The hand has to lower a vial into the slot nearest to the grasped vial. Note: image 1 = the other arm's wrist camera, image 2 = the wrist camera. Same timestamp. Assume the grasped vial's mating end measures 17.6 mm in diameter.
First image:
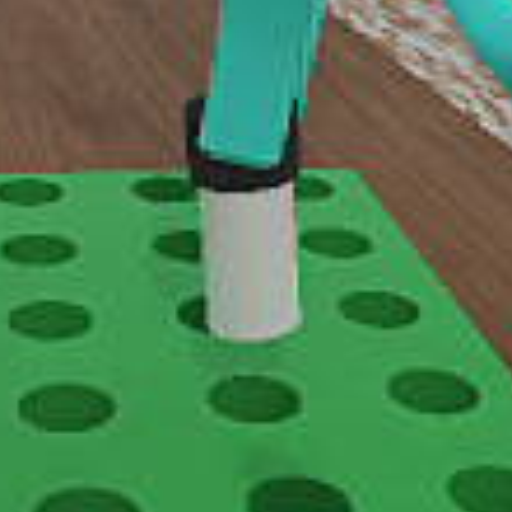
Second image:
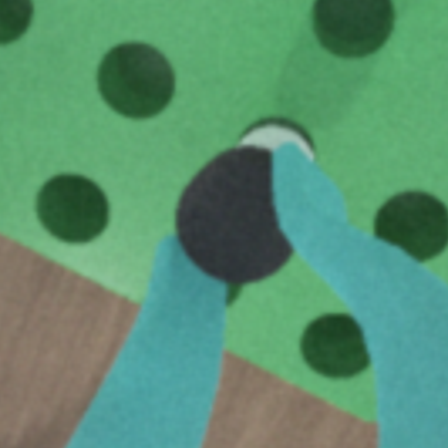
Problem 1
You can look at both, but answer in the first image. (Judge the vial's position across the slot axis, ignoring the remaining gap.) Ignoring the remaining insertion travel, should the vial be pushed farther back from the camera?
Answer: No.

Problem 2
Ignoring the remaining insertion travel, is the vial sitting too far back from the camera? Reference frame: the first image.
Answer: Yes.

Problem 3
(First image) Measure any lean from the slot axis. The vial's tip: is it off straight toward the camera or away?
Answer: Toward, by 3°.

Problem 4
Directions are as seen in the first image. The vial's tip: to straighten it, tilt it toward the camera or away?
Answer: Away, by 3°.

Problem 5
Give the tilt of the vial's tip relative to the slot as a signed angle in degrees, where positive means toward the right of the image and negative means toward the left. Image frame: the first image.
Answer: +7°
